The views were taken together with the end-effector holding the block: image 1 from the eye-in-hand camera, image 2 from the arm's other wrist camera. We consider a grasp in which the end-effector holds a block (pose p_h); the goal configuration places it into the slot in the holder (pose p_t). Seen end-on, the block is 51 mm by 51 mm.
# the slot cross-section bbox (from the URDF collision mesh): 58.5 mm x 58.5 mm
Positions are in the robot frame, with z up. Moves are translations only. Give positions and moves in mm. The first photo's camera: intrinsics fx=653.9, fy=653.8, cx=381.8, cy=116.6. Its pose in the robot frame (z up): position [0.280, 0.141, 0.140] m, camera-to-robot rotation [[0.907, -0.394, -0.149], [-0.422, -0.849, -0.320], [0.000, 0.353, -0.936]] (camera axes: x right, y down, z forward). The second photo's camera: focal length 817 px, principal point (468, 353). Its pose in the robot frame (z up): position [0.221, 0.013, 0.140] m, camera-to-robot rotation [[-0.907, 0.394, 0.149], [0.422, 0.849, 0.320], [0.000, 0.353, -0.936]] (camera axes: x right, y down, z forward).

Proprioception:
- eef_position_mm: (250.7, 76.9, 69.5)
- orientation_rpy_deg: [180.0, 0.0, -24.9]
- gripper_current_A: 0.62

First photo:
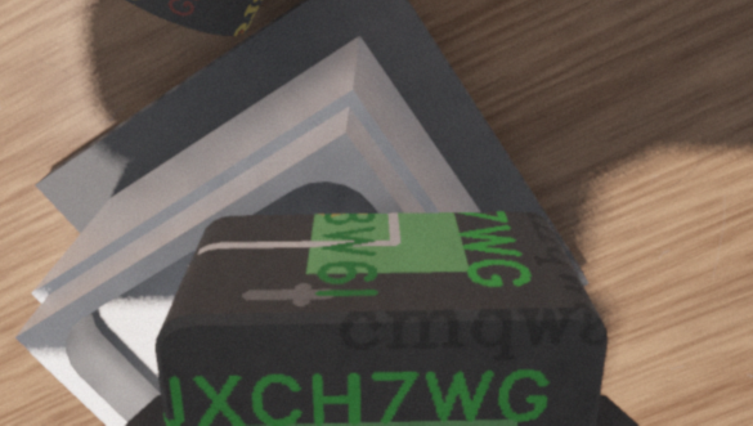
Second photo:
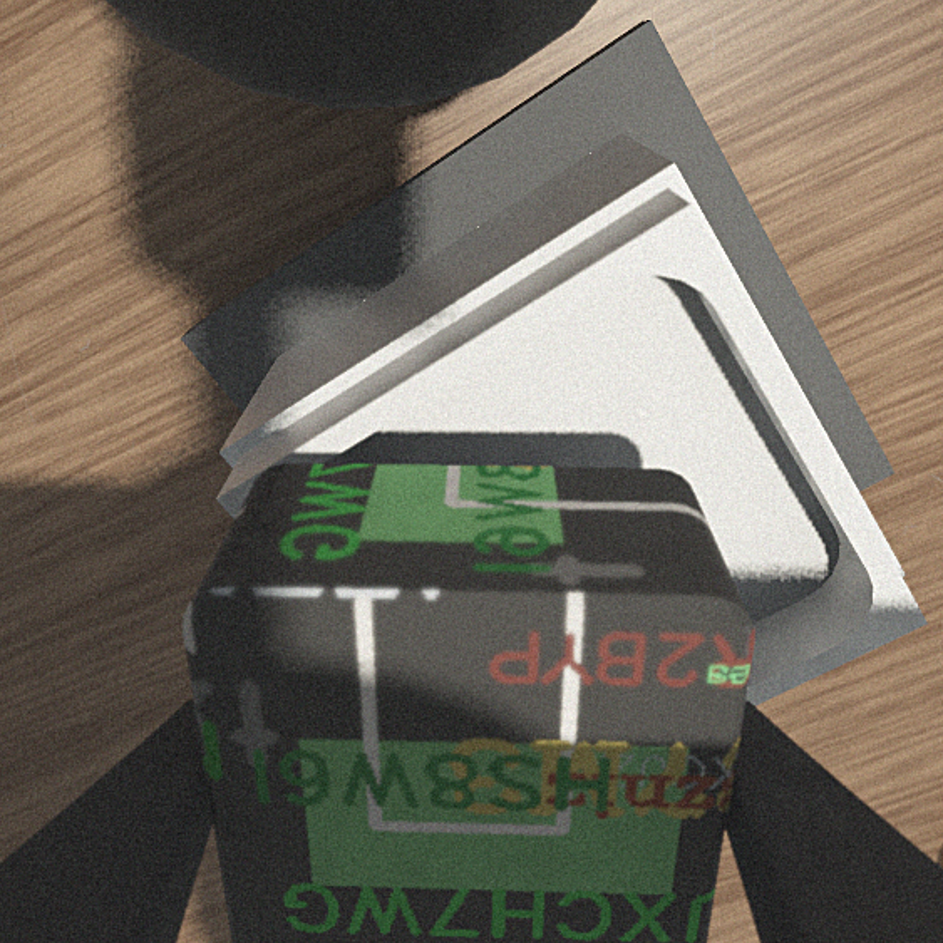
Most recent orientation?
[180.0, 0.0, -24.9]

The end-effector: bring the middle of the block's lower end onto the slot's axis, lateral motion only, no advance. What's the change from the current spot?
(-16.4, -2.2, 0.0)
